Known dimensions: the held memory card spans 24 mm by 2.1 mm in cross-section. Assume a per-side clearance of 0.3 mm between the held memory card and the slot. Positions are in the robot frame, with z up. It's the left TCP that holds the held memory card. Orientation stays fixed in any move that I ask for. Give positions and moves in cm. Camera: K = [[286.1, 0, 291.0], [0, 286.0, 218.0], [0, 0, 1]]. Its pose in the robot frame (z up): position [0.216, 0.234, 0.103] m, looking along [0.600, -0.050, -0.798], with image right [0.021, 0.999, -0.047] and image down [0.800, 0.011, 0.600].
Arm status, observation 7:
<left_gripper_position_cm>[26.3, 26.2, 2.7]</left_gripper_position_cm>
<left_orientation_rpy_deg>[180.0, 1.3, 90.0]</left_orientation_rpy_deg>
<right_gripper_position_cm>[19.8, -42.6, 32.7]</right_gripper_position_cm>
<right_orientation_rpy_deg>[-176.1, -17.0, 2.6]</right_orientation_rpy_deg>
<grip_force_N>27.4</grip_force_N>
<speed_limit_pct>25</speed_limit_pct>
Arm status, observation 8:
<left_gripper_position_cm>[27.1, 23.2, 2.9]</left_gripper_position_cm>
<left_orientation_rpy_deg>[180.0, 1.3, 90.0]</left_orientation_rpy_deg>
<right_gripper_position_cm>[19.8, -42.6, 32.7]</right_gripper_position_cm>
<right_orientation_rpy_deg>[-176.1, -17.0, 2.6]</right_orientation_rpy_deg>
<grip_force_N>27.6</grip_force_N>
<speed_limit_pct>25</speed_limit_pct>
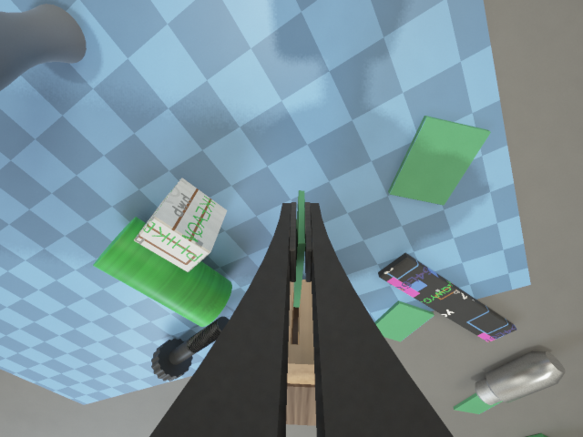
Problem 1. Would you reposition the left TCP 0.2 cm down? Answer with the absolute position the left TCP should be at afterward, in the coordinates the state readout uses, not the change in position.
[27.1, 23.2, 2.7]
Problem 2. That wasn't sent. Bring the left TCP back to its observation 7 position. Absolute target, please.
[26.3, 26.2, 2.7]
